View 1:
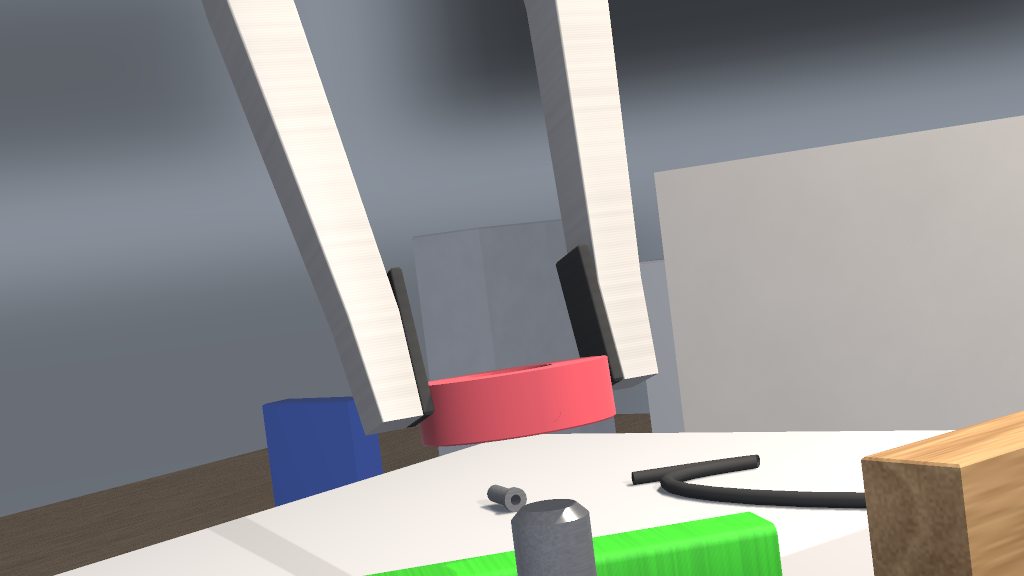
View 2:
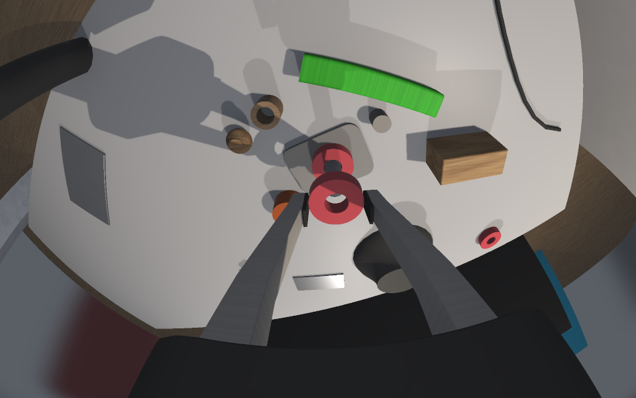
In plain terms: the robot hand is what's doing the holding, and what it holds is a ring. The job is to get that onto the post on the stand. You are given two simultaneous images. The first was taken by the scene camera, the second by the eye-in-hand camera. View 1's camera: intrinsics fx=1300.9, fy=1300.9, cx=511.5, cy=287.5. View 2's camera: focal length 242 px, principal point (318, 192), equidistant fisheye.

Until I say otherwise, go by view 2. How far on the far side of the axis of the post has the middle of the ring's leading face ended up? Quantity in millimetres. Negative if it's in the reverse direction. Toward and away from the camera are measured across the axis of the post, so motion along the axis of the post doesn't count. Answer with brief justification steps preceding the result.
View 2: leading end at (335, 194), post at (335, 191)
View 1: leading end at (519, 429), post at (548, 505)
Let g be the gap along the axis, d the offset away from view 2's camera, and s the offset to the right in view 2
s ≈ 0.2 mm
In view 2 it looks 2.0 mm out along the axis: 0.61 g + 0.79 d = 2.0
In view 1 it looks 14.2 mm out along the axis: 0.98 g - 0.17 d + 0.1 s = 14.2
Solving: g = 13.1 mm, d = -7.6 mm
So: -7.6

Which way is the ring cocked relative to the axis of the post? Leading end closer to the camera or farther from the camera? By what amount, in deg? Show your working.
Leading end at (335, 194)
10 mm back along its center line: (336, 202)
If it were straight, that would be at (336, 203)
The difference has a component of 0.8 px closer to the camera
At about 1.18 px/mm, that's 0.8 / 1.18 = 0.7 mm
Its back end leans asin(0.7 / 10) = 4° that way, so its leading end points farther from the camera
So: farther, 4°
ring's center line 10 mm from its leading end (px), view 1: (510, 375)
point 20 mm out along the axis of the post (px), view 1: (534, 394)
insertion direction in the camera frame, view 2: [0.00, -0.62, 0.79]
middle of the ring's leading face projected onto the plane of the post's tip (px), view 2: (334, 182)
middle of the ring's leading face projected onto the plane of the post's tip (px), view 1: (527, 500)

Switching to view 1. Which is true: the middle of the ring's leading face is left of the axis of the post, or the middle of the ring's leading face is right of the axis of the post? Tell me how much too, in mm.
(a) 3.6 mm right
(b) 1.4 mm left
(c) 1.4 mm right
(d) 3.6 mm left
d

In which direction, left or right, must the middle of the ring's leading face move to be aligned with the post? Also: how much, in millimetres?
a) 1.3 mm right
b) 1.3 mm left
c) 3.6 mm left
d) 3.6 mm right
d

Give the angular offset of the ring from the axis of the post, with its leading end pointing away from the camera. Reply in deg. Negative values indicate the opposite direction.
-3

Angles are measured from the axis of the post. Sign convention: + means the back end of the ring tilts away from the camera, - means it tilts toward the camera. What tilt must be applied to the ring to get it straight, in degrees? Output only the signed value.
-3
